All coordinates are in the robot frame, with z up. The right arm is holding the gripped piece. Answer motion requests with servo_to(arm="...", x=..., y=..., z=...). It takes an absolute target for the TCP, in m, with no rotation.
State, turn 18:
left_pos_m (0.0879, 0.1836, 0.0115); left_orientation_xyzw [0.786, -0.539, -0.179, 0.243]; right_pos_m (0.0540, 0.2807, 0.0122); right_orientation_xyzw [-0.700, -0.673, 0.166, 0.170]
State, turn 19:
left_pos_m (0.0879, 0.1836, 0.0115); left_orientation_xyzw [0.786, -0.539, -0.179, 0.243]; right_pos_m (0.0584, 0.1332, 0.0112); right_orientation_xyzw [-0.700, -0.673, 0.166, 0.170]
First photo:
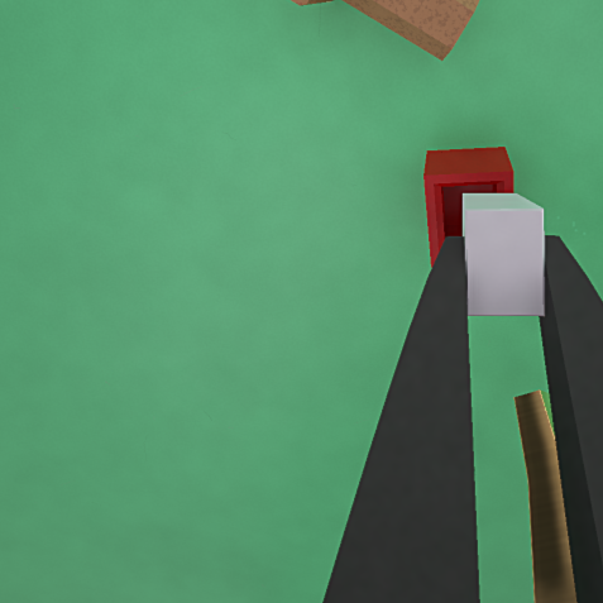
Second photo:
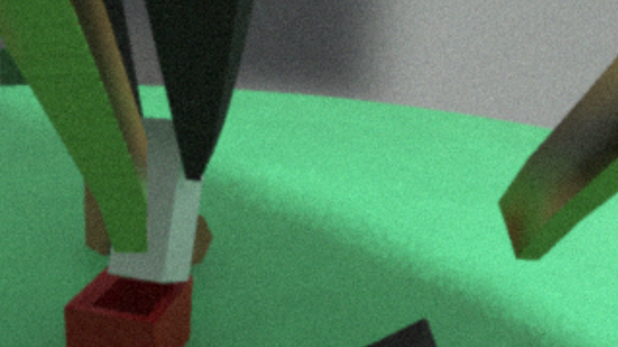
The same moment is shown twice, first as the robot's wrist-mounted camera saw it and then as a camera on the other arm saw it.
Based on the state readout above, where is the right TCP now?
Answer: (0.0584, 0.1332, 0.0112)
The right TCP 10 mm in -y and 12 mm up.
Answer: servo_to(arm="right", x=0.0584, y=0.1232, z=0.0232)
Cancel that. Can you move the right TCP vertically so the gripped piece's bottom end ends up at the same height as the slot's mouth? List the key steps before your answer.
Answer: Now at (0.0584, 0.1332, 0.0112)
Move by (0.0000, 0.0000, -0.0050)
x: 0.0584 + 0.0000 = 0.0584
y: 0.1332 + 0.0000 = 0.1332
z: 0.0112 - 0.0050 = 0.0062
Answer: servo_to(arm="right", x=0.0584, y=0.1332, z=0.0062)
